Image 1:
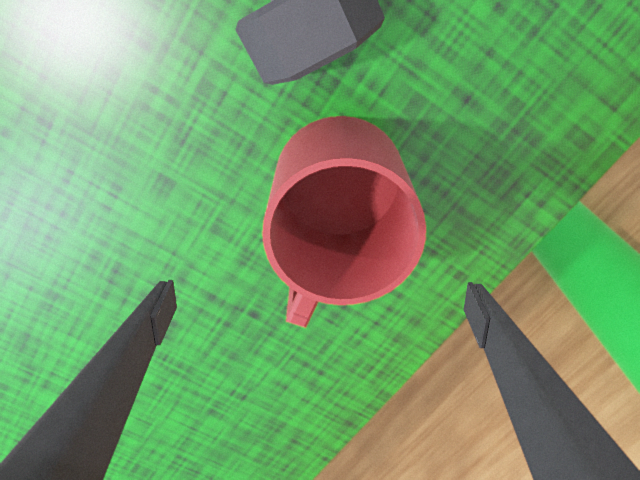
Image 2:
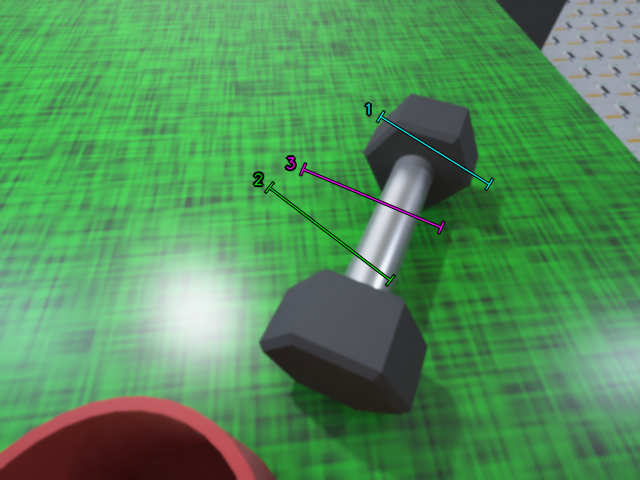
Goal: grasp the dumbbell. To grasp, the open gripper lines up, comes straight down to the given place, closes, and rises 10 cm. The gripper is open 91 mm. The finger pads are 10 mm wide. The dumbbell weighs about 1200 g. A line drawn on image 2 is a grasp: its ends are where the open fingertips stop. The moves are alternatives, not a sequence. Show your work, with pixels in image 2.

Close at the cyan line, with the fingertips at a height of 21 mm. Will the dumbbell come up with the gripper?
Open fingertips: (380, 116) and (489, 184)
Way in: clear.
The fingers overlap it by 38 mm from their tips.
They meet a corner or a slope.
That's too steep for friction to hold.
Answer: No.

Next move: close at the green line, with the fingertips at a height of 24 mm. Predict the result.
Open fingertips: (269, 187) and (390, 280)
Way in: a finger hits the dumbbell at (390, 273).
Answer: A finger hits the dumbbell on the way in.
